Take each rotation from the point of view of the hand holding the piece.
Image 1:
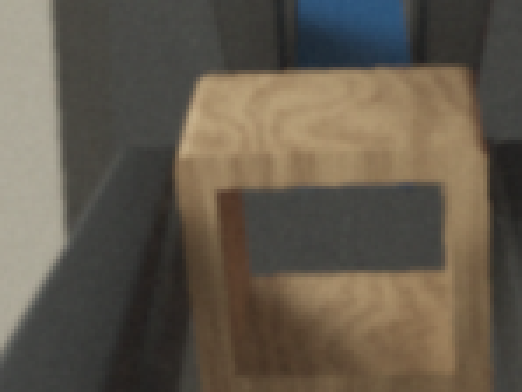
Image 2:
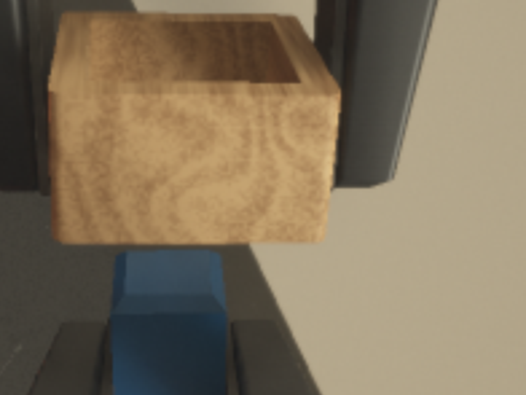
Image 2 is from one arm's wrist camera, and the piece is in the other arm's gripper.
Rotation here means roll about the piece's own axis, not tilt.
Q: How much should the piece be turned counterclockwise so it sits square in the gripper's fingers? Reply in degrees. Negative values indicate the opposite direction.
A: -2.4
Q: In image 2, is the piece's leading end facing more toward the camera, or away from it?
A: Away
